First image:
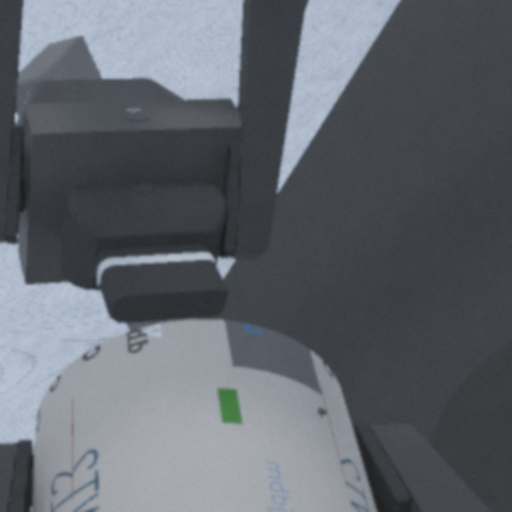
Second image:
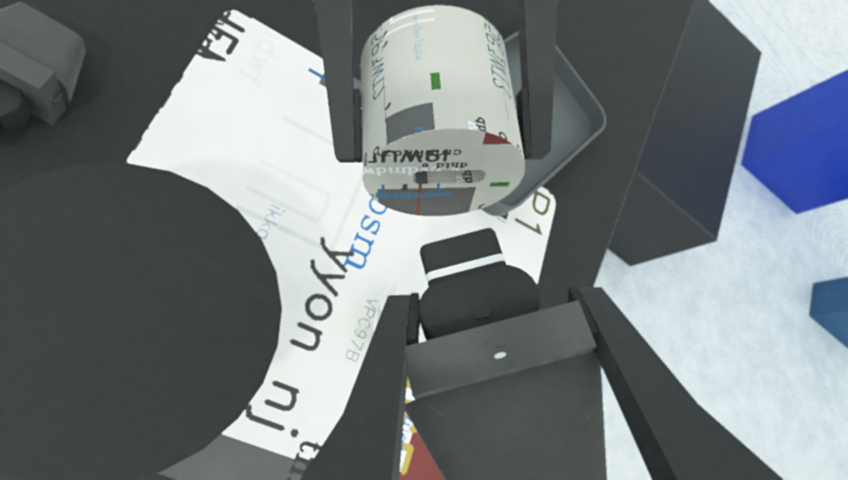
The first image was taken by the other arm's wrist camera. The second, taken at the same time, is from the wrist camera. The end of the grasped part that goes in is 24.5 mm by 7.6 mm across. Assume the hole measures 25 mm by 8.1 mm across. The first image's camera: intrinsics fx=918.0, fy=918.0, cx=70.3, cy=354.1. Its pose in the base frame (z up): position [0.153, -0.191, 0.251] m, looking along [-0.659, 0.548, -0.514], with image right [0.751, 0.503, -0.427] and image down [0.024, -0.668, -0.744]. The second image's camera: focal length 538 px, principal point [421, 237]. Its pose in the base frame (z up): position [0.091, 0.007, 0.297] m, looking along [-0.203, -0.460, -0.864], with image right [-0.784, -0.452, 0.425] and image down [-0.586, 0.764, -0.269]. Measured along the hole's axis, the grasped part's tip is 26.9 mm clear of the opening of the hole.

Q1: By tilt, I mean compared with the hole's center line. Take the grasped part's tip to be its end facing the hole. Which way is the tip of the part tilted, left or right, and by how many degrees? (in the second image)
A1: Left, 10.3 degrees
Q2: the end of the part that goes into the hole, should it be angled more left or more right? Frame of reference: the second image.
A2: right
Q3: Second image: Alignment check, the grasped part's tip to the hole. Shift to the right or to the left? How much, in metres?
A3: 0.000 m
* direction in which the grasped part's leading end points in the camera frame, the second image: [-0.24, -0.88, 0.42]
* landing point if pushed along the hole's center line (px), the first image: [182, 408]
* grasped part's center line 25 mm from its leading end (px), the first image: [140, 231]
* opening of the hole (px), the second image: [449, 177]
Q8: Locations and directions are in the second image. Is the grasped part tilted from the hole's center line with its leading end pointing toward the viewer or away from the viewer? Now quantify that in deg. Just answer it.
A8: 1.2 degrees toward
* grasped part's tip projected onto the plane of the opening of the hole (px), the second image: [449, 167]
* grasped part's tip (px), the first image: [170, 306]
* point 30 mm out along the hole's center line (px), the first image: [166, 317]
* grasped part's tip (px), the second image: [456, 240]
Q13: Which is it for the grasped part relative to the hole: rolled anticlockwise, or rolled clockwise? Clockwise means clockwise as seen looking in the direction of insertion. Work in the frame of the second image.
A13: anticlockwise
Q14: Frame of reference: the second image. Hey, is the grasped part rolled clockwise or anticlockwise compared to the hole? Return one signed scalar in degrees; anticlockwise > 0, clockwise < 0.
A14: +8.2
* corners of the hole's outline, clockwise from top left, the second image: [413, 171], [486, 169], [483, 182], [412, 184]
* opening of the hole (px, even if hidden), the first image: [178, 429]
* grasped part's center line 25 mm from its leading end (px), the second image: [479, 315]
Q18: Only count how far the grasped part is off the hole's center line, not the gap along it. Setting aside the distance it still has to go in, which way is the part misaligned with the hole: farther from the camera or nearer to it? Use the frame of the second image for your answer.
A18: Nearer
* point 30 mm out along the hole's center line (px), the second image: [456, 256]
